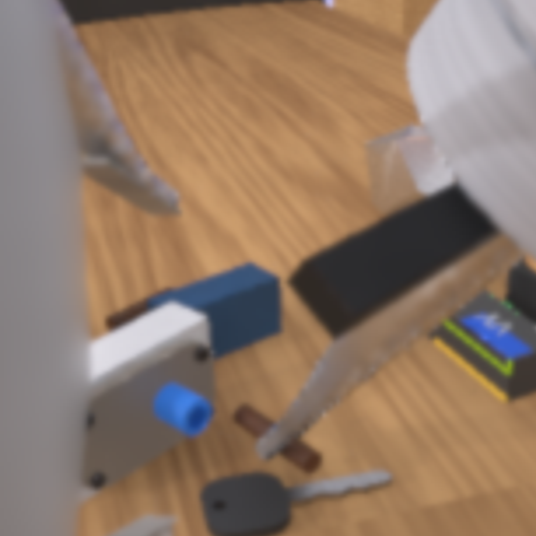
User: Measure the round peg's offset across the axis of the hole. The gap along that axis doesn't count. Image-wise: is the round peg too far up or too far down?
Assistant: Too far up
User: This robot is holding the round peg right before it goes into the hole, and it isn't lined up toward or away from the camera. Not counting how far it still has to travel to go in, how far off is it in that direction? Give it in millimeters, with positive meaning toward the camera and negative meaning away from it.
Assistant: -14 mm
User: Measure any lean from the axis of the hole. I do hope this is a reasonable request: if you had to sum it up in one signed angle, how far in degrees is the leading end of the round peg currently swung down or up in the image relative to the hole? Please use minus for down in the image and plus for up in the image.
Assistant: +6°
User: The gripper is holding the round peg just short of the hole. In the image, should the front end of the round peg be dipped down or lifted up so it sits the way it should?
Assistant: down
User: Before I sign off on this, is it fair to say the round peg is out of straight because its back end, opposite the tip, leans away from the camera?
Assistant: No
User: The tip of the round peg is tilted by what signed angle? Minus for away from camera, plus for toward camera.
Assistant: -6°
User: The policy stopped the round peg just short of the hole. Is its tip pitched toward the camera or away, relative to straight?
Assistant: Its tip is pitched away from the camera.
